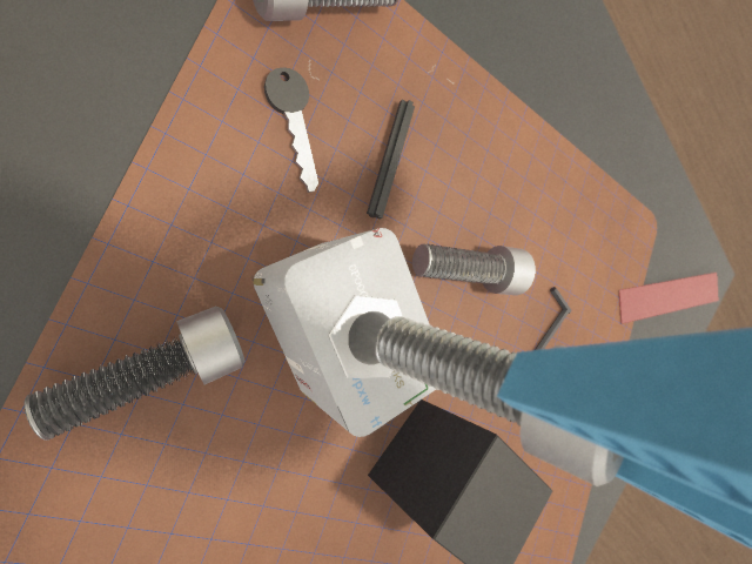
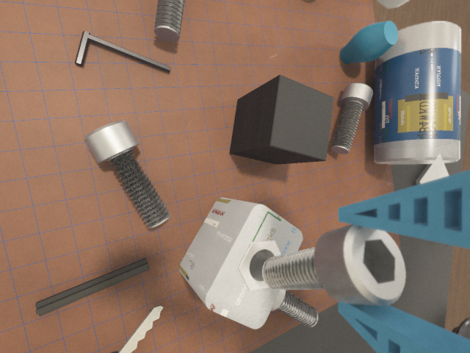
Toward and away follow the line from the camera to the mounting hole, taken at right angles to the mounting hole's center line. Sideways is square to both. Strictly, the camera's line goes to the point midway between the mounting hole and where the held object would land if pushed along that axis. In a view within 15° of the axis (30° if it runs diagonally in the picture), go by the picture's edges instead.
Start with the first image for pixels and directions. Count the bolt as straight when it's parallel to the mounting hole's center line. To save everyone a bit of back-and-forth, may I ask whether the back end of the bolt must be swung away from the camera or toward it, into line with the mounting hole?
Toward
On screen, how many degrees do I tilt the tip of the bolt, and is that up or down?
4°, down
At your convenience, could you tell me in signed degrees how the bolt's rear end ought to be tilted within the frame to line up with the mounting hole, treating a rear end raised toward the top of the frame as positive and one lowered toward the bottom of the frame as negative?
+4°
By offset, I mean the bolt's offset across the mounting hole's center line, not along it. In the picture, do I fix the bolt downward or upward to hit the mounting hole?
Fix it downward in the picture.
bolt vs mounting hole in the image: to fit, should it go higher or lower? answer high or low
low
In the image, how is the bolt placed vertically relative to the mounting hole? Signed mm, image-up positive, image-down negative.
+0.7 mm
